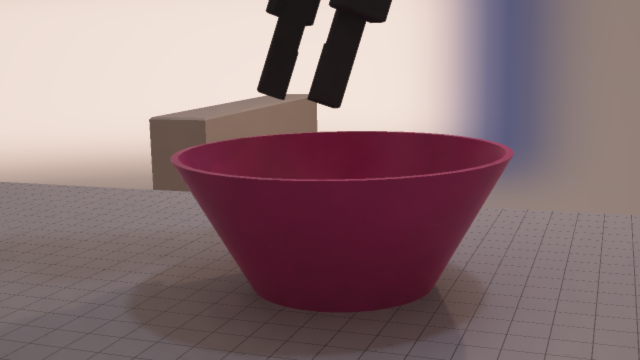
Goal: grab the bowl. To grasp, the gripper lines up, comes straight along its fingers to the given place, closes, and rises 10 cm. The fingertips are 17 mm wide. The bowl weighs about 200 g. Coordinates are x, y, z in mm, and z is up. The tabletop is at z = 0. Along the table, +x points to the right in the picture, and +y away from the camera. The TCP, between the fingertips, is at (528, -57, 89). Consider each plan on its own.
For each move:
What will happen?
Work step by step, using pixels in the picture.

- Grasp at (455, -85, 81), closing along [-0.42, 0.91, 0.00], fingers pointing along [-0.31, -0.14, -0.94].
Open fingertips: (143, 116) and (174, 127)
Their height above the table: 81 mm
Way in: clear.
Between the pads: nothing. They close 11 mm short of it.
Answer: The fingers miss it, and close on air.

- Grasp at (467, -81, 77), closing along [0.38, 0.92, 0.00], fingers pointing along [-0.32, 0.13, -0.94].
Open fingertips: (145, 135) and (214, 121)
Their height above the table: 77 mm
Way in: clear.
Between the pads: nothing. They close 137 mm to the side of it.
Answer: The fingers miss it, and close on air.
